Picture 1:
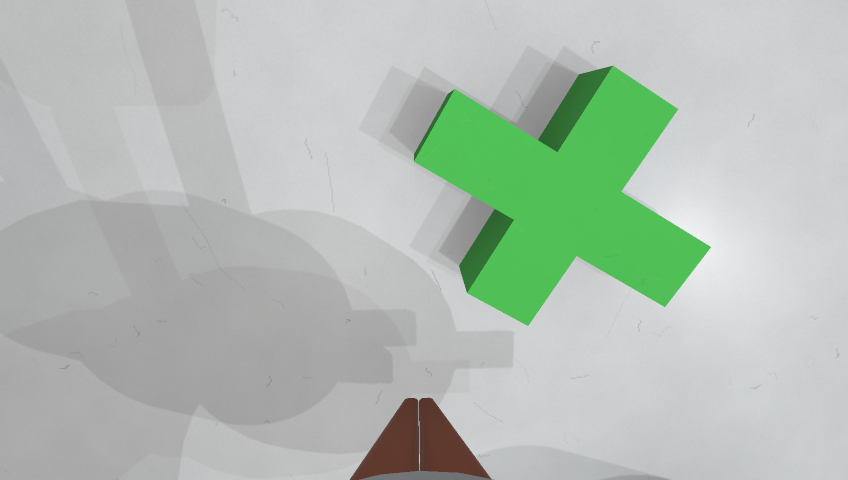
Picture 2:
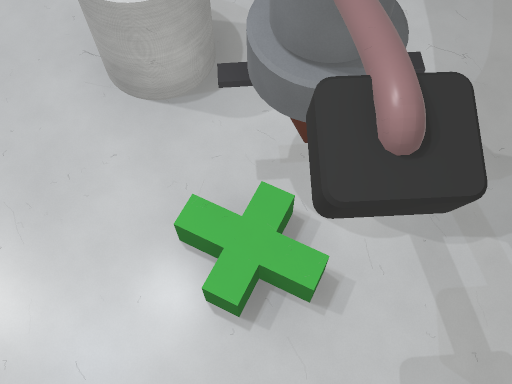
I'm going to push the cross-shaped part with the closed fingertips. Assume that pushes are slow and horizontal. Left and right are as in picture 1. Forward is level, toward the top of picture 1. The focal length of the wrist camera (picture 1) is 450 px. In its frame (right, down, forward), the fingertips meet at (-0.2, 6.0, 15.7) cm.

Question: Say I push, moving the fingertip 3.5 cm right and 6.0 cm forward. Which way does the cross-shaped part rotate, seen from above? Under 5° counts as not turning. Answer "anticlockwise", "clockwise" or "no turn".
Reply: no turn
